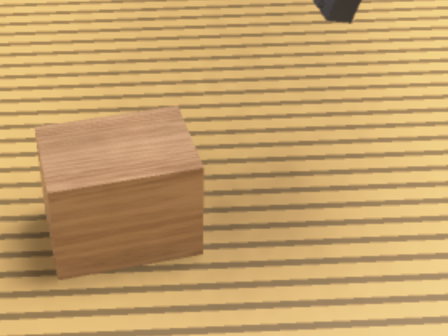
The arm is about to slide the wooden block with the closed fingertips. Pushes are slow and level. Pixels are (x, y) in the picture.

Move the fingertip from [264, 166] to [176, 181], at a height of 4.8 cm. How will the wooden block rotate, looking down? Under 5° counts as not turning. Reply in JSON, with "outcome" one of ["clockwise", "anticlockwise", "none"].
{"outcome": "clockwise"}
